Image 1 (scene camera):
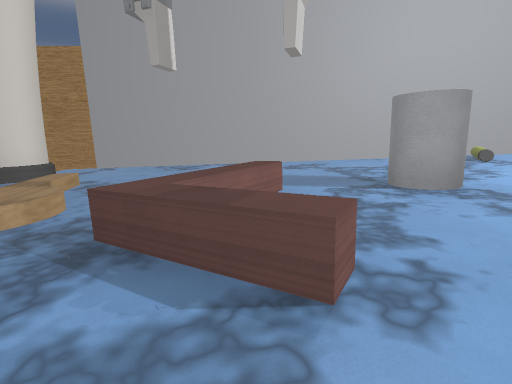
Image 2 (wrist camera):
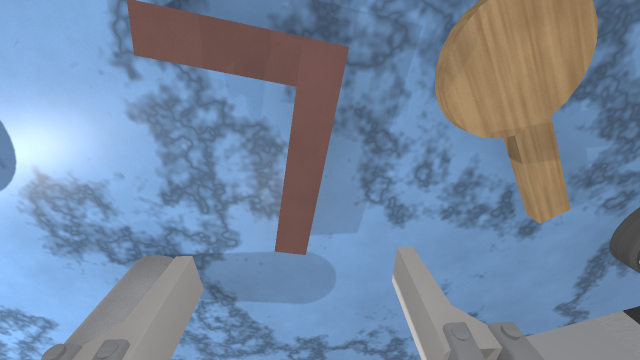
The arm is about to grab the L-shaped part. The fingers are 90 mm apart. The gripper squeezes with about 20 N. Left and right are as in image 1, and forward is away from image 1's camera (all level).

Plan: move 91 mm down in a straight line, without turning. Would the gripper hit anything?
No.
